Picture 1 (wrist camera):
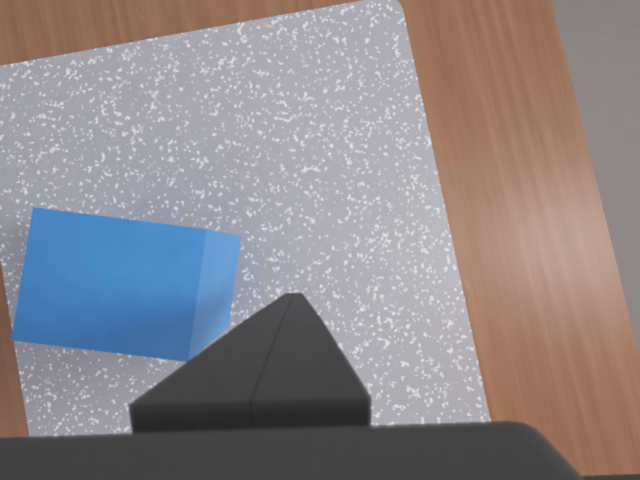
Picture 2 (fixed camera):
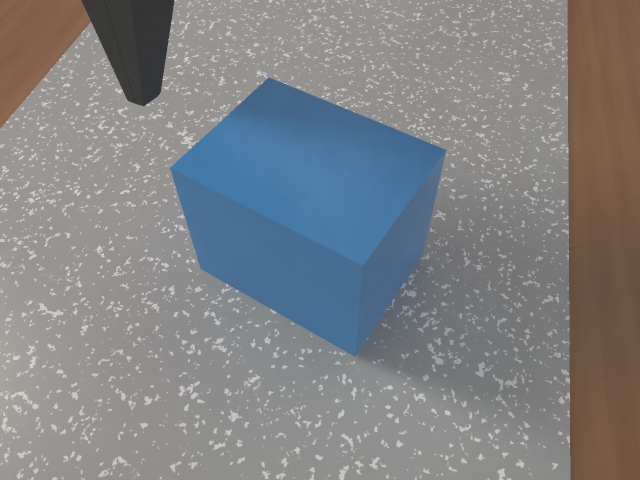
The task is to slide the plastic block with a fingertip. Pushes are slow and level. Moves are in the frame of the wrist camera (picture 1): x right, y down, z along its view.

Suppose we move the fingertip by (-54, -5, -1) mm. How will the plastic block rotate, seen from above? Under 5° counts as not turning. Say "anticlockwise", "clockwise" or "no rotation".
no rotation
